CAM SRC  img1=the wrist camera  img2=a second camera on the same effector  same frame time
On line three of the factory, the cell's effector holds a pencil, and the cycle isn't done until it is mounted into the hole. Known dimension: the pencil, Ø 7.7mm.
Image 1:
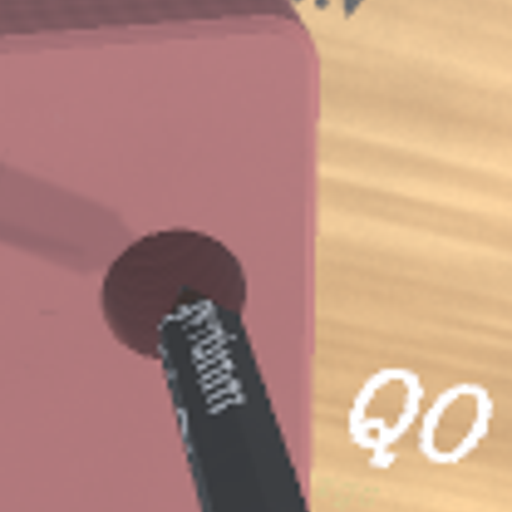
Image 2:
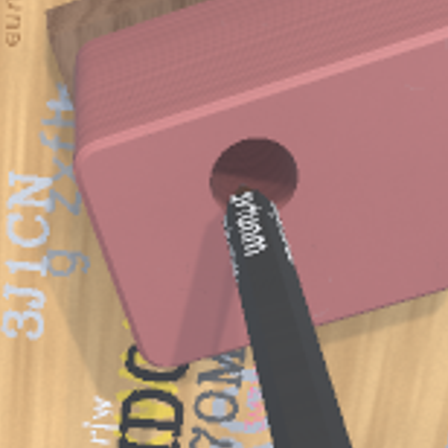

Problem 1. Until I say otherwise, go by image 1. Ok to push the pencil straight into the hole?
Yes. It's lined up and straight, so push it straight in.
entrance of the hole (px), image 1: [173, 295]
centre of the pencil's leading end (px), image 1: [185, 288]
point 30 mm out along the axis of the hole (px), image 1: [223, 467]
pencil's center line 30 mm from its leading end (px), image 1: [238, 463]
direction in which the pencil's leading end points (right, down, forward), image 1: [0.00, -0.48, 0.88]
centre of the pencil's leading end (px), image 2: [242, 186]
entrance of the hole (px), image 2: [254, 179]
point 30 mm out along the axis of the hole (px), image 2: [281, 275]
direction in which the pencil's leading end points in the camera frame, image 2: [-0.02, -0.57, 0.82]
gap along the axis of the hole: 2.6 mm
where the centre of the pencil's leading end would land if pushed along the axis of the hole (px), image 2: [240, 179]
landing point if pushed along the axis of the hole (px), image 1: [181, 275]
